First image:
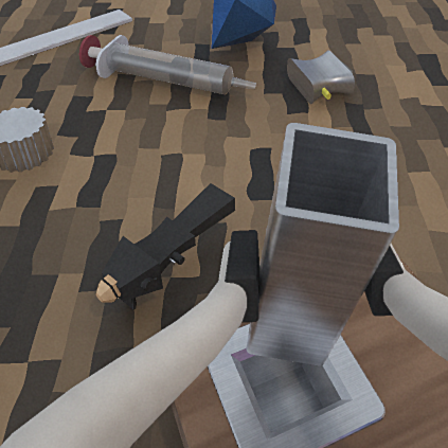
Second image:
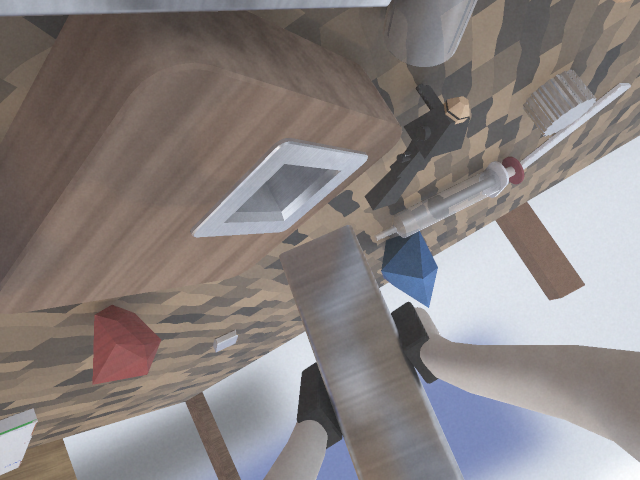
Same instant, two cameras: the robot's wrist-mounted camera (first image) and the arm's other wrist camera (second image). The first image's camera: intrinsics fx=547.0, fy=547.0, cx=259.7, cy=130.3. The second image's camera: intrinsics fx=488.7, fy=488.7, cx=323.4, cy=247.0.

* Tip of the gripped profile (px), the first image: (289, 320)
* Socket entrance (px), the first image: (289, 376)
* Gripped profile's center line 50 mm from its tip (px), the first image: (324, 218)
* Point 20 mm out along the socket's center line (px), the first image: (293, 335)
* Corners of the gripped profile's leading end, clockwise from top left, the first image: (256, 278), (329, 291), (325, 366), (245, 353)
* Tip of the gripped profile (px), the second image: (322, 253)
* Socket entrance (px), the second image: (284, 196)
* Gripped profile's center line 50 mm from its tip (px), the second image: (397, 441)
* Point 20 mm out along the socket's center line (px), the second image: (319, 260)
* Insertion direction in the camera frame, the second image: [-0.47, -0.85, 0.26]
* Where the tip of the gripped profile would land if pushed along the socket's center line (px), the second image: (292, 200)
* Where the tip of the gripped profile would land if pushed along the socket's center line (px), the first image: (286, 356)
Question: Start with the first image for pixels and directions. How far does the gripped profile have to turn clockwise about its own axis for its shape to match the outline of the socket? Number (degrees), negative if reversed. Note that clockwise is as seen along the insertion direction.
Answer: -31
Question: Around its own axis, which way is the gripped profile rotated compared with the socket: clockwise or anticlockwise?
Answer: Clockwise
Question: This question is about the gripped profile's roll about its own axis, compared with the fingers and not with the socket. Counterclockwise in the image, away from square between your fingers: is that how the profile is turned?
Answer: No
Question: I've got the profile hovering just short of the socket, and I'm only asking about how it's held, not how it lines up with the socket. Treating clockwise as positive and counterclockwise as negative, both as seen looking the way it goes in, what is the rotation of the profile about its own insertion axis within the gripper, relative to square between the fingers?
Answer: 9°
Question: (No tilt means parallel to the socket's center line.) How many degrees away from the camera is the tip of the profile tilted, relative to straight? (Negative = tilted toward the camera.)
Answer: 10°
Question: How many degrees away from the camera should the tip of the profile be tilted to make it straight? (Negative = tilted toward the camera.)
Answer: -10°
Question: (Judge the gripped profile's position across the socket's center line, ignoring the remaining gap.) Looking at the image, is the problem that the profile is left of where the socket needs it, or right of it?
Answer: It's left of it.
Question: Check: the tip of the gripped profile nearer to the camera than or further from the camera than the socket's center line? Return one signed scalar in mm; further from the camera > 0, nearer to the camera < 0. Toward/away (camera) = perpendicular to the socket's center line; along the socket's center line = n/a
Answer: 5.7
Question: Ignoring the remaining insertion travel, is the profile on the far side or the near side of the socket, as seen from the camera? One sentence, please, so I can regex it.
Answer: It is on the far side.
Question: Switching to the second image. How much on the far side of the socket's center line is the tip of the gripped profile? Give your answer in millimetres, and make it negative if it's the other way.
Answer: 5.6
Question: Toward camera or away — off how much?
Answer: 5.6 mm away from the camera.
